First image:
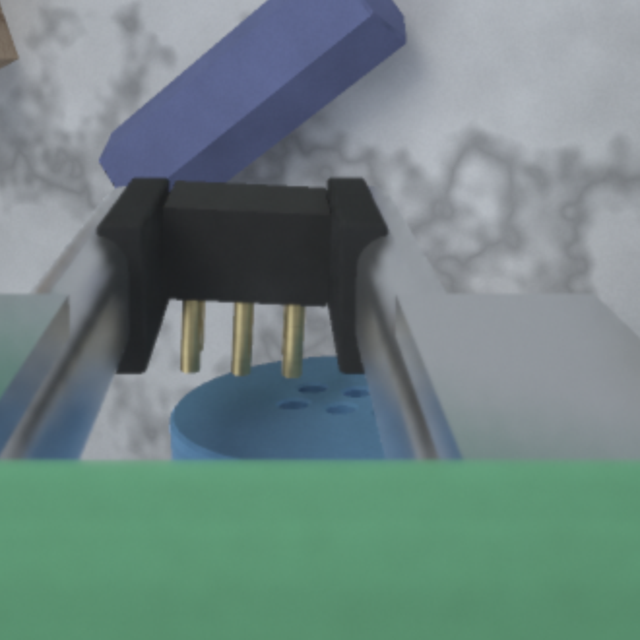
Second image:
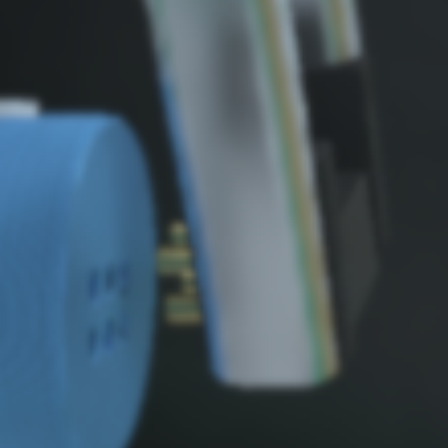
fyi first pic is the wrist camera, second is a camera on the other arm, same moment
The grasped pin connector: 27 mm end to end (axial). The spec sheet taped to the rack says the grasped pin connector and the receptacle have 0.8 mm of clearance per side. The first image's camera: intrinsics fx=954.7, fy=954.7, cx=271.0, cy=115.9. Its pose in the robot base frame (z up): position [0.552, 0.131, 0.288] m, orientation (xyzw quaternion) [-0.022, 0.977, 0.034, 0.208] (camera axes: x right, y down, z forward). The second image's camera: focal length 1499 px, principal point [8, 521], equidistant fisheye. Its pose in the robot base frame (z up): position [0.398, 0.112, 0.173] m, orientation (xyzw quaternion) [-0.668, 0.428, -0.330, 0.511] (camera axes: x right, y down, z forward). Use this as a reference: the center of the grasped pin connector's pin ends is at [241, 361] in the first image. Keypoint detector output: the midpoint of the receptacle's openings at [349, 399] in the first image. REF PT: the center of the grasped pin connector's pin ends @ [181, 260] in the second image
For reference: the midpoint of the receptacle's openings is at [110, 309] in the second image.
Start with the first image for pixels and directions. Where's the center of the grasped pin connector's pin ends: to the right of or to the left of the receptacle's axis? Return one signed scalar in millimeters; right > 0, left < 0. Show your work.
Leading end at [241, 361], receptacle at [349, 399]
Gap along the axis ≈ 6.9 mm
Pushed straight in, it lands at [244, 403]
Its miss has a component of 105.1 px left
Scale that way ≈ 6.22 px/mm
Offset = 105.1 / 6.22 = 16.9 mm
So: -16.9

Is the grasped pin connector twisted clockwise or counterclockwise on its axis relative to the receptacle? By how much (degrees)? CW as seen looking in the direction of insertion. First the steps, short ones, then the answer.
Across its leading end, its midline runs from [185, 358] to [298, 363]
Matched to the receptacle, that would run from [192, 349] to [293, 373]
So it's rolled about 24° counterclockwise
So: Counterclockwise, 24 deg

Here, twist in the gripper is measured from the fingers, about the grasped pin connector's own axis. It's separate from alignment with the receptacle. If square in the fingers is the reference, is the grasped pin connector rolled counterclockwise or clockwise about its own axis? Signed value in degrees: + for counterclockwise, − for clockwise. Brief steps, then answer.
Across its leading end, its midline runs from [185, 358] to [298, 363]
Square in the fingers, that would run from [185, 358] to [298, 363]
So it's rolled about 0°
So: 0

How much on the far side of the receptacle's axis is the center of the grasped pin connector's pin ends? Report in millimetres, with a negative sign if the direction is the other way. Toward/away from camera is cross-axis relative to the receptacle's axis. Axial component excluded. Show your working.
The first image: leading end at [241, 361], receptacle at [349, 399]
The second image: leading end at [181, 260], receptacle at [110, 309]
Let g be the gap along the axis, d the offset away from the first image's camera, and s the offset to the right in the first image
s ≈ -16.9 mm
In the first image it looks 6.5 mm out along the axis: 0.95 g + 0.32 d + 0.02 s = 6.5
In the second image it looks -8.1 mm across the axis (down is positive): 0.86 d + 0.51 s = -8.1
Solving: g = 7.0 mm, d = 0.6 mm
So: 0.6

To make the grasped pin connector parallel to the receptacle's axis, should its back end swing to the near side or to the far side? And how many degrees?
Far side, 7 deg
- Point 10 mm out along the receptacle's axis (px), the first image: [345, 337]
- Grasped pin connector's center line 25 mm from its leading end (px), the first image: [248, 210]
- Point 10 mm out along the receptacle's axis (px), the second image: [177, 312]
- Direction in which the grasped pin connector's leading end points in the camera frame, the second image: [-0.89, -0.06, 0.46]
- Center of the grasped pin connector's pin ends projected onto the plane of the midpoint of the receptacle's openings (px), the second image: [137, 258]

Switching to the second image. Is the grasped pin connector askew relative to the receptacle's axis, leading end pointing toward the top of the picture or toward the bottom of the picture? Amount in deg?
Down, 3 deg

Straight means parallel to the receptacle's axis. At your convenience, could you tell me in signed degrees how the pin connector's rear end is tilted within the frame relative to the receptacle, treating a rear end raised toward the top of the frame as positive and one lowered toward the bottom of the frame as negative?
+3°

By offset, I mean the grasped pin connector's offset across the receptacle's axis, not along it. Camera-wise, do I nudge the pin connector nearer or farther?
nearer
